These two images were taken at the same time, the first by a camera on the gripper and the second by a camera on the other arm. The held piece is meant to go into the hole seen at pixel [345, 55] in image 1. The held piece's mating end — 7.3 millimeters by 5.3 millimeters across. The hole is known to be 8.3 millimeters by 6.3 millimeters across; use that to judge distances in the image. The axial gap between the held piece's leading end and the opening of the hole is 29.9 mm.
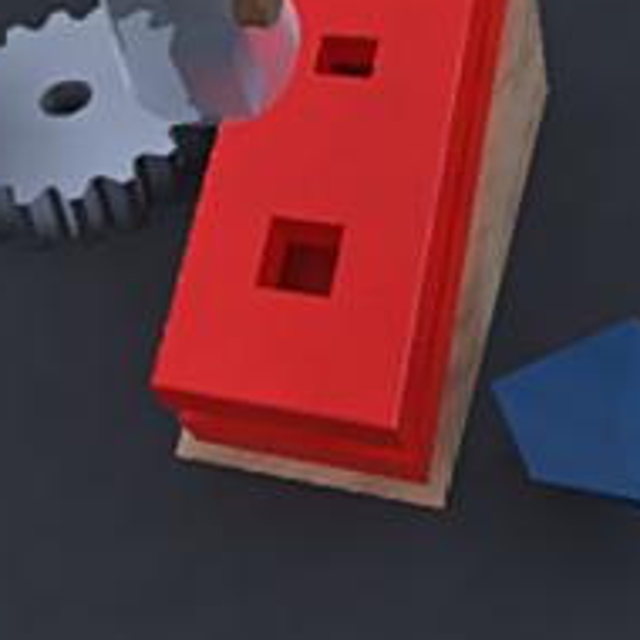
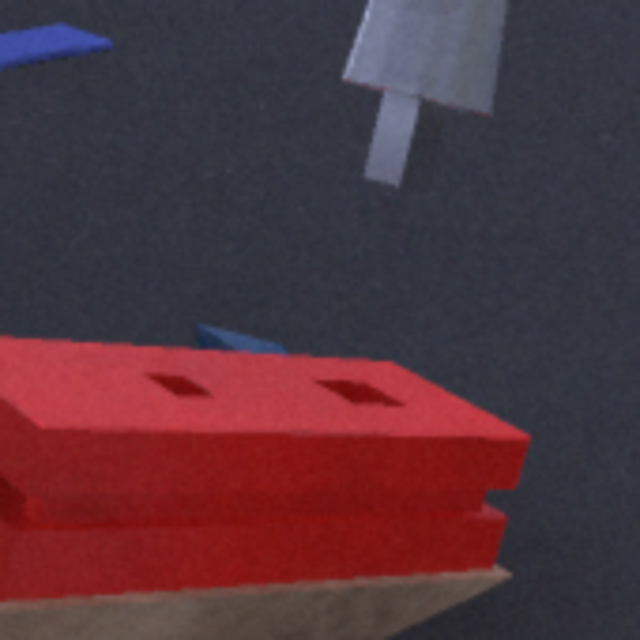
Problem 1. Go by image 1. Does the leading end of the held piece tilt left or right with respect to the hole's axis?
left
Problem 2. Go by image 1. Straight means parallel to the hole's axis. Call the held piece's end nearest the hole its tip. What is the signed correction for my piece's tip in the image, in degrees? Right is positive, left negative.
3°
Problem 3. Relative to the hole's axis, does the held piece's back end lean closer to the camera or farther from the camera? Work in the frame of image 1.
closer
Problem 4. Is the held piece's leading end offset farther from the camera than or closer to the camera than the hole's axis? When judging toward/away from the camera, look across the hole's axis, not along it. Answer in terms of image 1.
closer
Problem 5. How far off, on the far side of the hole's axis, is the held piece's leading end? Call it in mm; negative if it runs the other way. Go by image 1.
-18.7
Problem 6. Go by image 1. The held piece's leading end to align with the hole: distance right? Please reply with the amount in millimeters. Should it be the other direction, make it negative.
+15.3
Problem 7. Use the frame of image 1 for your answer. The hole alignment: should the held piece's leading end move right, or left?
right
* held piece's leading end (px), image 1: (231, 96)
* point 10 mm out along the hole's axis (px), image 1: (328, 16)
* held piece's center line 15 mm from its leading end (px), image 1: (204, 34)
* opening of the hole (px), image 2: (180, 384)
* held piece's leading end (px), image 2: (395, 185)
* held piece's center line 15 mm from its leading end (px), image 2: (422, 76)
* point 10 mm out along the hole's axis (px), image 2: (201, 309)
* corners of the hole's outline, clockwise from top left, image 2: (141, 372), (183, 374), (219, 397), (177, 395)
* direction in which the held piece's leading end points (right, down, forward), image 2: [-0.24, 0.97, -0.03]
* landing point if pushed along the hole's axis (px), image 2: (335, 396)
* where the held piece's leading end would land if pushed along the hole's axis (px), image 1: (294, 212)
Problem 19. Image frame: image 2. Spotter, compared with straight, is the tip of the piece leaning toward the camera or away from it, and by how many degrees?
Toward the camera, 6°
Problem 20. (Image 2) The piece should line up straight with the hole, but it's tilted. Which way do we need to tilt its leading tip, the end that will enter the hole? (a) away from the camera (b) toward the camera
a
